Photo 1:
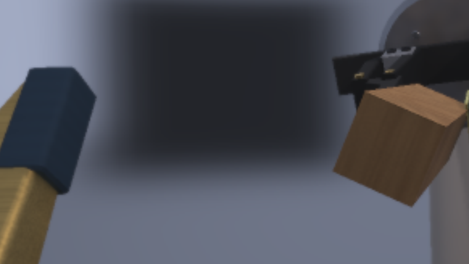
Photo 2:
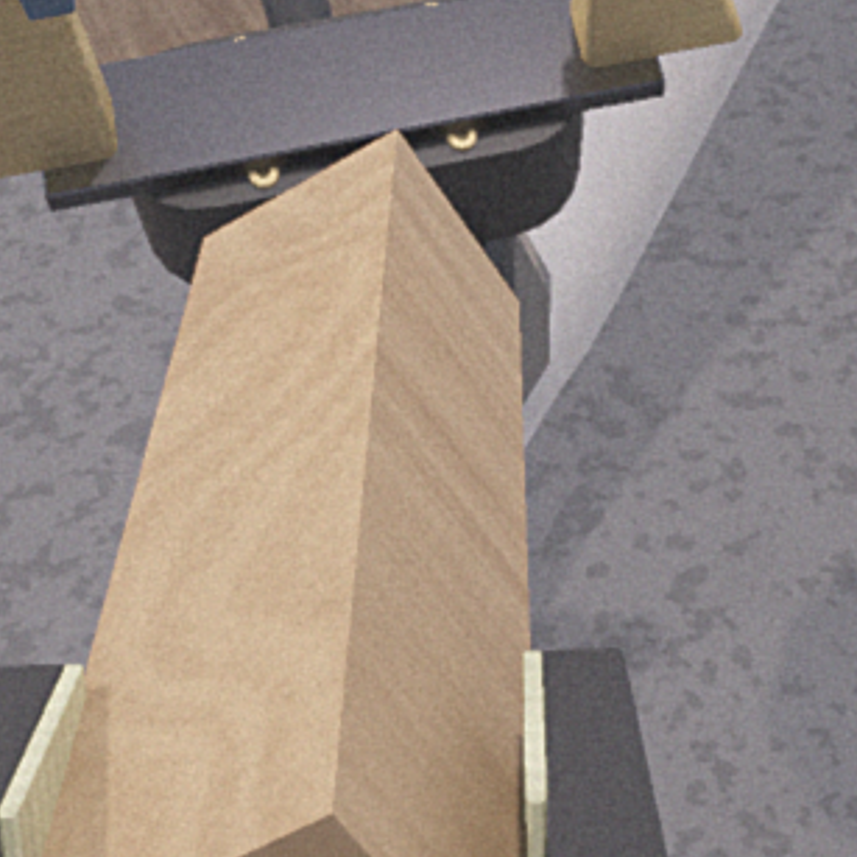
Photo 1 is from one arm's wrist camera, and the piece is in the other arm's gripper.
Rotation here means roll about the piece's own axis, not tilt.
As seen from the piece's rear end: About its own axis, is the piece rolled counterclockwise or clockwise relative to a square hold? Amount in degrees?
Counterclockwise, 30°
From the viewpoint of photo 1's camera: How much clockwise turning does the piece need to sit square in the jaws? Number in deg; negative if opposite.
-30
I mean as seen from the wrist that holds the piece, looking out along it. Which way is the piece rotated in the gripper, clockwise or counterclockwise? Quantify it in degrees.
Counterclockwise, 30°
